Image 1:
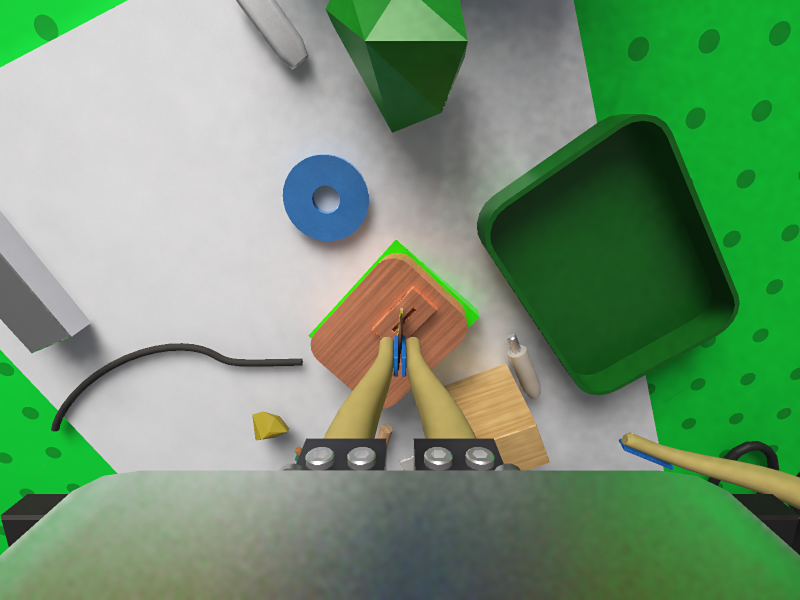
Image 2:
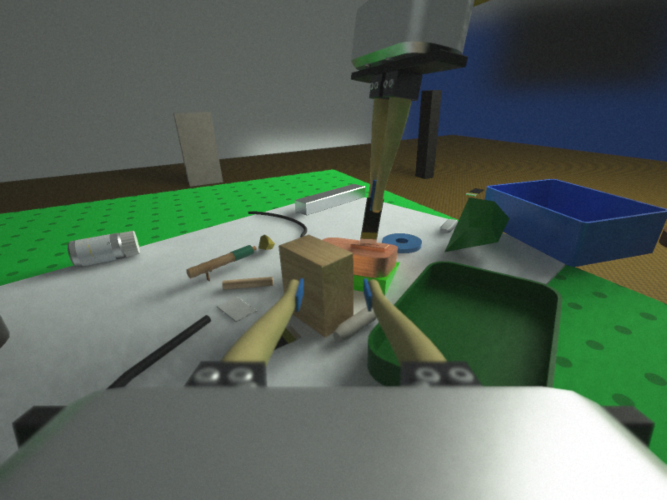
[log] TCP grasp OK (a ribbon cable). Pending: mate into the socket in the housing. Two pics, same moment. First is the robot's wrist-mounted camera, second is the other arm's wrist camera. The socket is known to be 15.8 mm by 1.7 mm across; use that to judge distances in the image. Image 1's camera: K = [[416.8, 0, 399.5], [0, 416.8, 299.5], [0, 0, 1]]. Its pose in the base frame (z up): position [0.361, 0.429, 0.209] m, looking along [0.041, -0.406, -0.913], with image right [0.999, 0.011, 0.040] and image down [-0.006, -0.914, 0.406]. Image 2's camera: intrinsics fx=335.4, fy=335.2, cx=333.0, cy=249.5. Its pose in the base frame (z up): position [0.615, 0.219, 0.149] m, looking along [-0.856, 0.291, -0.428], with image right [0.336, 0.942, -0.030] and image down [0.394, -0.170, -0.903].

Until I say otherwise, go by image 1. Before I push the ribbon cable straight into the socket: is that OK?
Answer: No. Tilt the ribbon cable's rear end 6° to the left and 4° away from the viewer, pivoting on its tip. Turn it 36° clockwise, as seen from its rear end. Shift the ribbon cable 1.3 mm to the right and 1.9 mm toward the viewer. Then push it straight in.
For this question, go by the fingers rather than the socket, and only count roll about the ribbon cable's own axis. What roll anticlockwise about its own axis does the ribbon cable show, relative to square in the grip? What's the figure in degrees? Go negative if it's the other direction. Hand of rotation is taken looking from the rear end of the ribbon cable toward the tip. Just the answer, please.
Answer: -6
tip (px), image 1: (400, 323)
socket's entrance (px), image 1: (403, 320)
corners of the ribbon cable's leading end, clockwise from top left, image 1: (400, 308), (402, 308), (399, 337), (397, 337)
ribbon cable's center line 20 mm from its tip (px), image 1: (400, 336)
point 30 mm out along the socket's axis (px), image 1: (395, 342)
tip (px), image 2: (367, 243)
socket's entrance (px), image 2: (370, 244)
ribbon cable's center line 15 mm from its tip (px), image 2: (370, 227)
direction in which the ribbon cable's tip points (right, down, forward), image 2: [-0.13, 0.93, 0.33]
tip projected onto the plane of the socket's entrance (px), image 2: (367, 243)
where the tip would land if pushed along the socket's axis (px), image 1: (400, 322)
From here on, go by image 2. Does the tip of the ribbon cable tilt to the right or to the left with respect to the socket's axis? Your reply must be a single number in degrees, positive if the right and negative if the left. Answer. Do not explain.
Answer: -5
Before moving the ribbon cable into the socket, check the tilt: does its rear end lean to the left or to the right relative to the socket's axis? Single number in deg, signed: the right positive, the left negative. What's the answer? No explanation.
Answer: 5
